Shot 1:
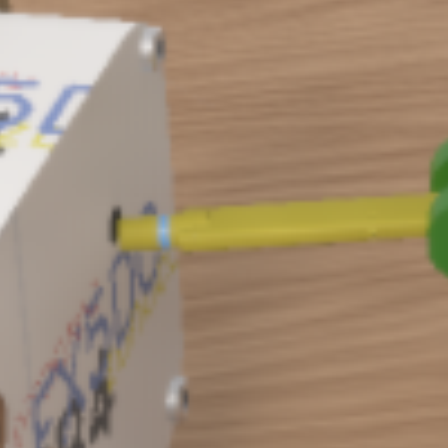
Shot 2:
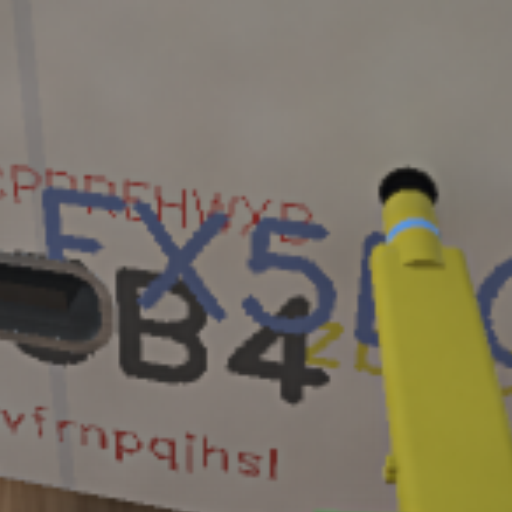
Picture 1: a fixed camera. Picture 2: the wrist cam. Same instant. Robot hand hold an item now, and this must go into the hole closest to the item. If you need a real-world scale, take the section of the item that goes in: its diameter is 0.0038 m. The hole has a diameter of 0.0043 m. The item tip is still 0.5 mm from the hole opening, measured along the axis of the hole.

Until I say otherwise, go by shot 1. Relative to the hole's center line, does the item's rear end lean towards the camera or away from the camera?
Away

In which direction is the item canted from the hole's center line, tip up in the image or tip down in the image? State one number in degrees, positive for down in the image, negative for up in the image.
8.4

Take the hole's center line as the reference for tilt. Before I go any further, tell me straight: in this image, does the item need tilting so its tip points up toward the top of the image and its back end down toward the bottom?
Yes

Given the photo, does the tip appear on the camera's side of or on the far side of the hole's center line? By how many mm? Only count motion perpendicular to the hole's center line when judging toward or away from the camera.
Far side, 0.8 mm
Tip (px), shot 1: (120, 234)
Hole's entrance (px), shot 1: (115, 225)
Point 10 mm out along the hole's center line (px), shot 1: (201, 232)
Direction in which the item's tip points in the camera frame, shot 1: [-0.99, 0.08, 0.08]
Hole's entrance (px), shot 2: (408, 193)
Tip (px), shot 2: (408, 212)
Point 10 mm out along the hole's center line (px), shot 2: (392, 267)
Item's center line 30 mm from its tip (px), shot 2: (462, 496)
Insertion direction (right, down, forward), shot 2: [0.22, -0.53, 0.82]
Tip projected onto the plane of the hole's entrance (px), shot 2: (408, 208)
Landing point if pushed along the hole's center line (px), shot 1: (116, 234)
